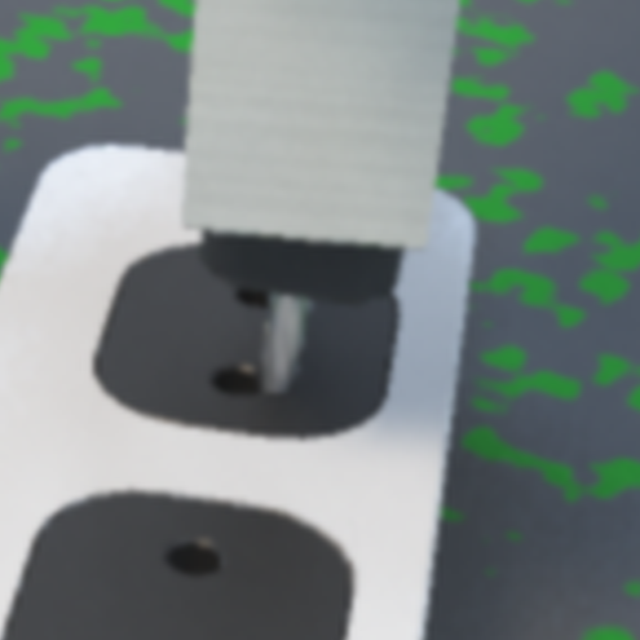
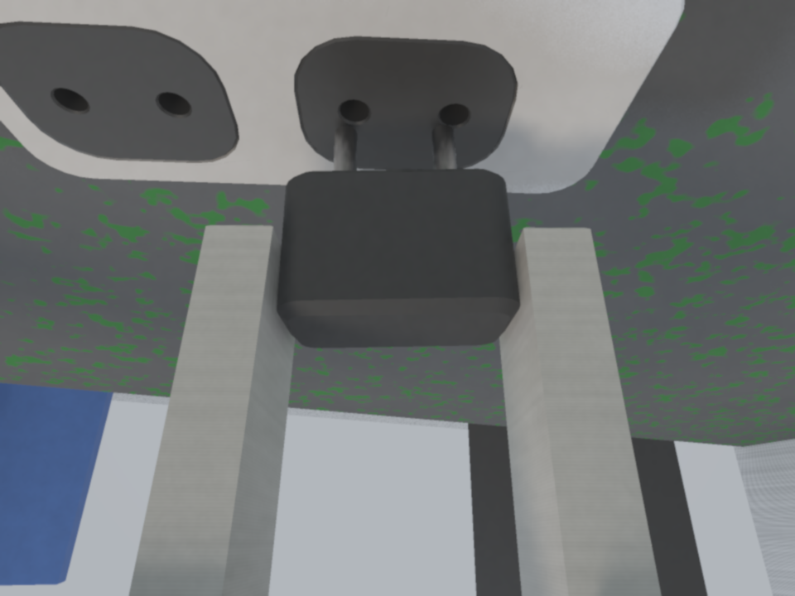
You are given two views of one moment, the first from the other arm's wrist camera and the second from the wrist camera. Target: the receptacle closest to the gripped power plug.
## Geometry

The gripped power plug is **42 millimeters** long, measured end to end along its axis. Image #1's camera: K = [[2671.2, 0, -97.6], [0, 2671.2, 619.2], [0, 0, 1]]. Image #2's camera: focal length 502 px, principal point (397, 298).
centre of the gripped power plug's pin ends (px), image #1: (281, 344)
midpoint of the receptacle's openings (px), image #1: (249, 335)
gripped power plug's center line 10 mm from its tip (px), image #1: (296, 265)
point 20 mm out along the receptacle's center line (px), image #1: (266, 177)
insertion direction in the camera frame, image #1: [-0.01, 0.79, 0.61]
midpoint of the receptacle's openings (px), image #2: (404, 114)
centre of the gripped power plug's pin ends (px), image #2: (394, 130)
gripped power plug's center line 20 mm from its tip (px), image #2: (396, 219)
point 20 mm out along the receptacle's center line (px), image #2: (403, 201)
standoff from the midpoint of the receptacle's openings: 0.5 mm
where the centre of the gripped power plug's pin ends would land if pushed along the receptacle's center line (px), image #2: (394, 128)
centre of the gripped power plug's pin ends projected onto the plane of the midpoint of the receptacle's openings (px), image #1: (281, 348)

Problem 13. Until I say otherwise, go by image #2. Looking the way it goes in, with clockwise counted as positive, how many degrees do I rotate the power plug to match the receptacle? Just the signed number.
+2

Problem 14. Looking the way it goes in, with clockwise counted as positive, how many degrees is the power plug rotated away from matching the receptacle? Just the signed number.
-2

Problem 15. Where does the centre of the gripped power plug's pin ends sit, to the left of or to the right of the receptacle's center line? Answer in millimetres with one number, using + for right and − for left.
-1.9

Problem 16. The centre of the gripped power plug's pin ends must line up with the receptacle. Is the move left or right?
right

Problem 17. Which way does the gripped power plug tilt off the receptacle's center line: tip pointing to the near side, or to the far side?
near side

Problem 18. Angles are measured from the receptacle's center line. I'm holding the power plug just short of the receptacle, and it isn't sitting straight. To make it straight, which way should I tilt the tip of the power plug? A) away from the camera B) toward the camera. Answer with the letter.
A

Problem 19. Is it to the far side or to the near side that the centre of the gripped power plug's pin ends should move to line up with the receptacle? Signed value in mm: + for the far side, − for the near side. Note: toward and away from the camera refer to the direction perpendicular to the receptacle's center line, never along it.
-3.8

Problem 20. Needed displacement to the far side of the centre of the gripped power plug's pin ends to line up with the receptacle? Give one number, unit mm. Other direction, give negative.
-3.8

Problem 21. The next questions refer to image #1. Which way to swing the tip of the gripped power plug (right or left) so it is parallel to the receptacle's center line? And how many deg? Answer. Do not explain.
3° right
